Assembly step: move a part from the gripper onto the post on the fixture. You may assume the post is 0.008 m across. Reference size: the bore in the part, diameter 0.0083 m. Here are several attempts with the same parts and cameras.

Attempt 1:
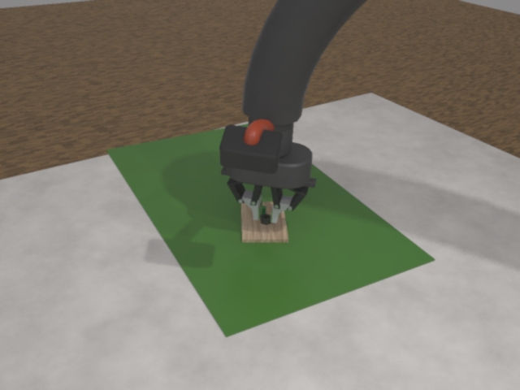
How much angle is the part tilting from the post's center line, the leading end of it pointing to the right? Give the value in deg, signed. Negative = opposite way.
0.0
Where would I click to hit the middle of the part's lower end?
(265, 221)
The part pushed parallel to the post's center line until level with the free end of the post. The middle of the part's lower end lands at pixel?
(265, 222)
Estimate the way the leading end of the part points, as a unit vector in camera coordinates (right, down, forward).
[-0.03, 0.86, 0.52]
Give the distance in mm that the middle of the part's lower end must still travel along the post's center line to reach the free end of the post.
0.7 mm

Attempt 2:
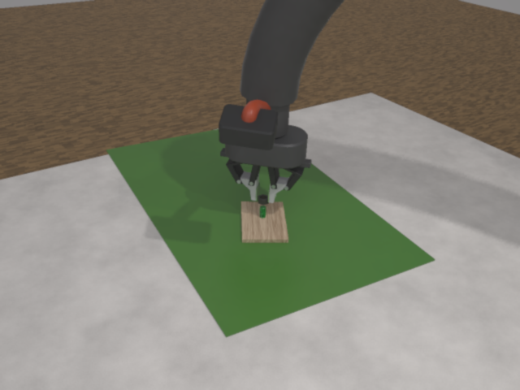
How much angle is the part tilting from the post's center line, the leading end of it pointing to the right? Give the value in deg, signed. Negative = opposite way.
0.0
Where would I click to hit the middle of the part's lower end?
(263, 202)
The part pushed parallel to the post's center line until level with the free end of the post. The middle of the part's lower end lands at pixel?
(263, 206)
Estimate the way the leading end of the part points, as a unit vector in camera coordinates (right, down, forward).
[-0.03, 0.86, 0.52]
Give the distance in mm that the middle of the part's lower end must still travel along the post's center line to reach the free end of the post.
6.9 mm
